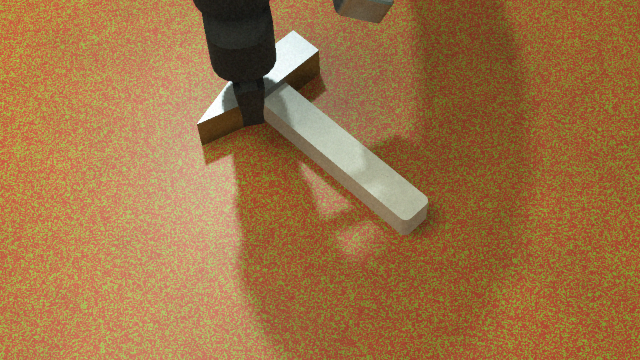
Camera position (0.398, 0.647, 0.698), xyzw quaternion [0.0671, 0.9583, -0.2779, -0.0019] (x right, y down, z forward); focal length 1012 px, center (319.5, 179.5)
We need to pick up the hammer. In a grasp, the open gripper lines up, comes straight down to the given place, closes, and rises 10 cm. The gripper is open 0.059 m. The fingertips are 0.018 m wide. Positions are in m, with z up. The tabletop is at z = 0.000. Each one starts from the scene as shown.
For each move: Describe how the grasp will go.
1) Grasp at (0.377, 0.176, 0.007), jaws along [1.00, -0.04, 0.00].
A finger hits the hammer on the way in.
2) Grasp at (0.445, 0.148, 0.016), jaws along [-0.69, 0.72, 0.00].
It swings in the fingers, since they grip too far from its center of mass.
